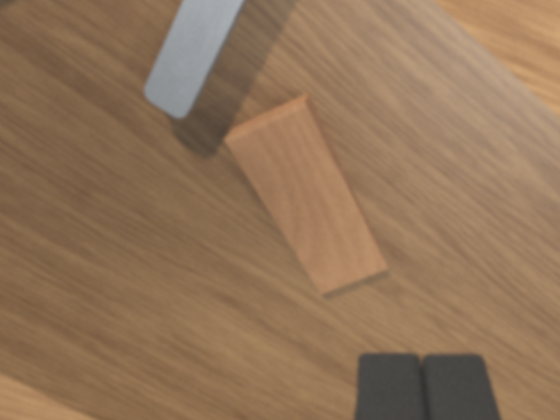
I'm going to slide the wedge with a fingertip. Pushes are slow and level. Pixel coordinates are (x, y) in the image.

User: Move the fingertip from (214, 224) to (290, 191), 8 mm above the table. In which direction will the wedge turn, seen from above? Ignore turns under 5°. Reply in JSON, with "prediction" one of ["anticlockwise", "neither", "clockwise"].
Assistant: {"prediction": "neither"}
